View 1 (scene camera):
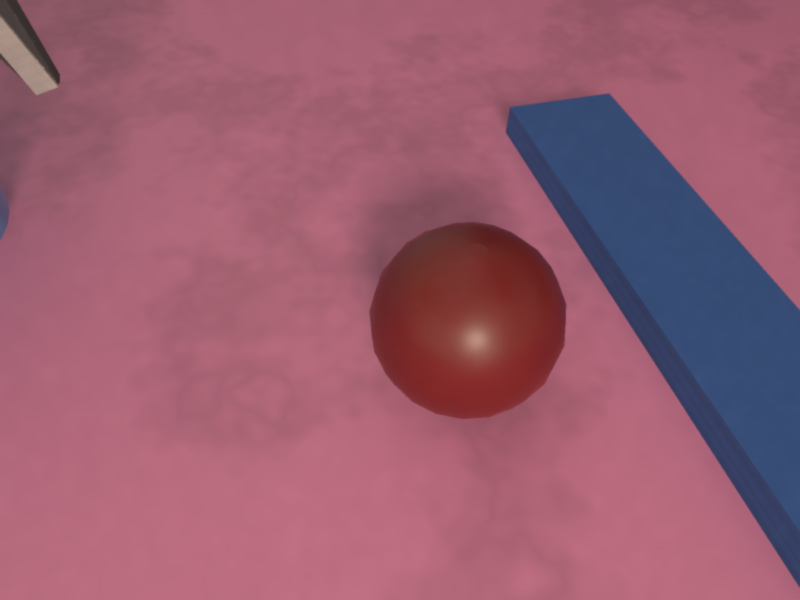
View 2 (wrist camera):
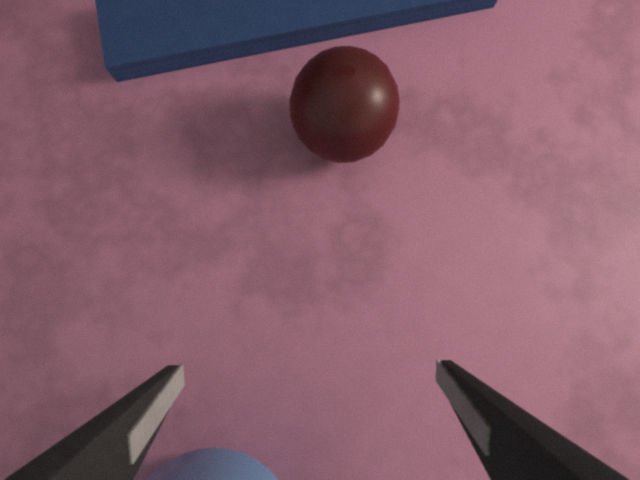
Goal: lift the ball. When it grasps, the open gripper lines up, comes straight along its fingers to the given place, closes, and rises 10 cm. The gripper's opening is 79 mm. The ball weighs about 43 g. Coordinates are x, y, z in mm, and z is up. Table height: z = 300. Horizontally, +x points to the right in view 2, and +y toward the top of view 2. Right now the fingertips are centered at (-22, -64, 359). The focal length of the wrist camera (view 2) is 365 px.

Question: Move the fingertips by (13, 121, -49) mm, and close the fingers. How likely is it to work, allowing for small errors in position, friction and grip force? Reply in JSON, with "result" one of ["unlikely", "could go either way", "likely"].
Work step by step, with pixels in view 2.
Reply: Open fingertips: (260, 113) and (412, 113)
Their height above the table: 10 mm
Way in: clear.
The fingers overlap it by 43 mm from their tips.
Width at the pads: 51 mm
Once gripped, the pads press on it head-on.
Weight: about 43 g
Center of mass: (343, 107)
The pads can hold that.
Answer: {"result": "likely"}

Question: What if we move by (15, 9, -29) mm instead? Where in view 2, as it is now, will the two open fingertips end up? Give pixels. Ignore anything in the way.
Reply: (249, 338) and (446, 335)

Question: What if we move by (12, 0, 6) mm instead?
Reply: (219, 376) and (481, 372)

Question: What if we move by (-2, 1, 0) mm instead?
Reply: (177, 369) and (428, 365)
